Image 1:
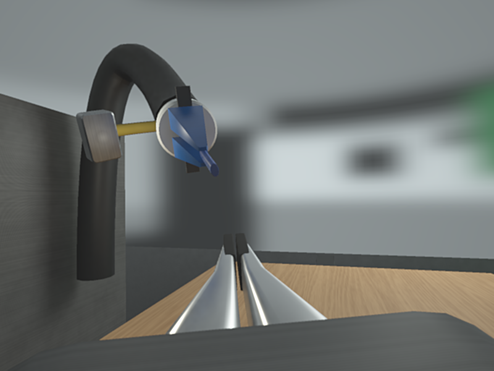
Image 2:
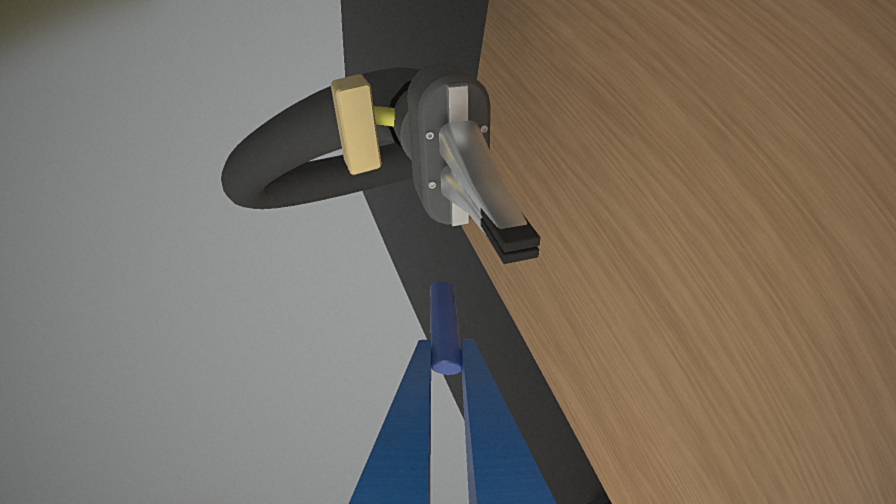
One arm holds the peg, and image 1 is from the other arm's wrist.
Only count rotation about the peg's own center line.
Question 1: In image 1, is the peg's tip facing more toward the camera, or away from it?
Toward
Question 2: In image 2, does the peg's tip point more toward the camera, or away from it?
Away
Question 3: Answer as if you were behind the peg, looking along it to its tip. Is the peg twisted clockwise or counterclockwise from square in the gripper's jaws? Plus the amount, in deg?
Clockwise, 7 deg
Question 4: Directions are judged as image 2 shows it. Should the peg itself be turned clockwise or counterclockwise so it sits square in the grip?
Counterclockwise
